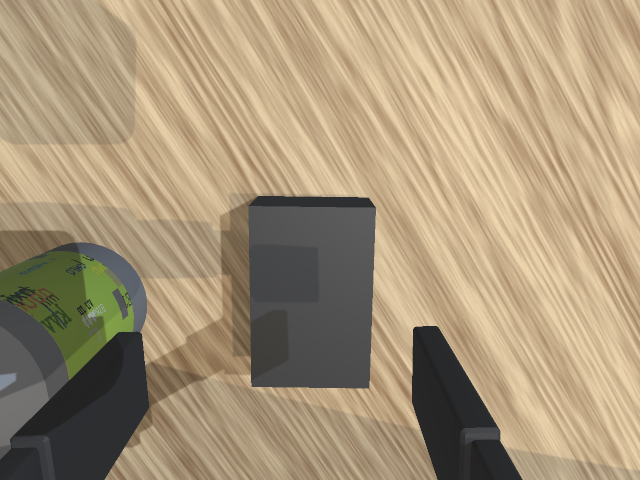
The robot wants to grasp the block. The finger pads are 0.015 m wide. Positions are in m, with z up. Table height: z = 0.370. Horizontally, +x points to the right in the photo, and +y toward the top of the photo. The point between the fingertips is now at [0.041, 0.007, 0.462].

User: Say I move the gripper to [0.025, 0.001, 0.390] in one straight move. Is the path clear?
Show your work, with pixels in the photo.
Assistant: Path of the gripper's tip: [279, 368] to [251, 289]
Height above the table: 0.092 m to 0.020 m
After 0.068 m, a finger hits the block at [348, 315].
Answer: No.

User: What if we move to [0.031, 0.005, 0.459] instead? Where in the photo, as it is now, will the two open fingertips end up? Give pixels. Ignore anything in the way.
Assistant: [105, 373] and [362, 368]

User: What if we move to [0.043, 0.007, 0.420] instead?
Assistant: [202, 304] and [394, 300]

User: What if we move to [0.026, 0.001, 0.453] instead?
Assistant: [100, 375] and [341, 371]

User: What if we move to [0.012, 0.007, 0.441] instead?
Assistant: [60, 330] and [282, 326]

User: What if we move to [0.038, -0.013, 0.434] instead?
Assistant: [175, 390] and [381, 387]

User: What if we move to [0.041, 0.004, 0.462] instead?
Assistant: [147, 384] and [411, 379]

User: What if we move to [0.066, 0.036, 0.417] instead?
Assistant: [280, 203] and [476, 199]
